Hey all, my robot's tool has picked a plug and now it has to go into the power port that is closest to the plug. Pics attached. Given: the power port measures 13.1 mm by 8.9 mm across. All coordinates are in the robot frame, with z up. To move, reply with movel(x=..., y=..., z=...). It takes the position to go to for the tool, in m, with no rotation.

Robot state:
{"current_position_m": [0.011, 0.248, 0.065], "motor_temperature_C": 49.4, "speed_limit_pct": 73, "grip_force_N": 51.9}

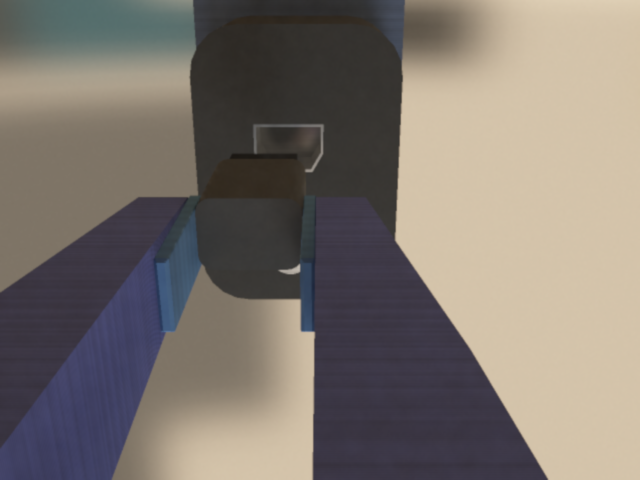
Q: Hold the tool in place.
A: movel(x=0.011, y=0.248, z=0.065)
